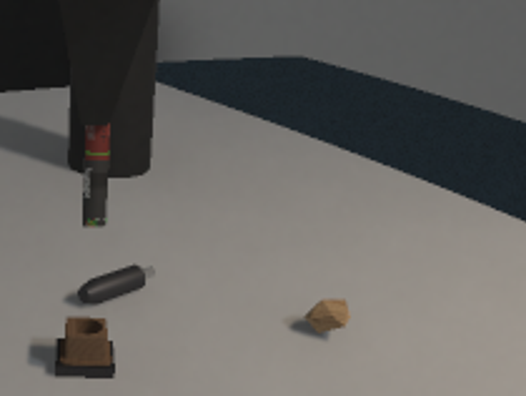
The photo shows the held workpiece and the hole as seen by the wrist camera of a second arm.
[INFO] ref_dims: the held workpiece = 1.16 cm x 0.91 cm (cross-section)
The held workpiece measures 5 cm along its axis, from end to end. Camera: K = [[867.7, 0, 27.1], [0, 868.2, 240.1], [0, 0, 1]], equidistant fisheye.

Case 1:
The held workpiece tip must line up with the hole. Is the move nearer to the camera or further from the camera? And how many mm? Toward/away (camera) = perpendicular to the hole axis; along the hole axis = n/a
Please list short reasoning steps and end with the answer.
Tip at (90, 224), hole at (86, 326)
Gap along the axis ≈ 42.3 mm
Pushed straight in, it lands at (86, 322)
Its miss has a component of 3.7 px further from the camera
Scale that way ≈ 1.14 px/mm
Offset = 3.7 / 1.14 = 3.2 mm
So: 3.2 mm nearer
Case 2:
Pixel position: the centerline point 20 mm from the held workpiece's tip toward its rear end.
(92, 172)
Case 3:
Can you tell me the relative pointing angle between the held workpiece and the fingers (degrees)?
11
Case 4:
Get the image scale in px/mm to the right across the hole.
2.5
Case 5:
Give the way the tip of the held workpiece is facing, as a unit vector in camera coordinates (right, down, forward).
[-0.03, 0.98, 0.19]
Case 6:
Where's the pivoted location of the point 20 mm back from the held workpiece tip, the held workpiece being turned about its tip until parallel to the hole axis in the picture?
(93, 174)
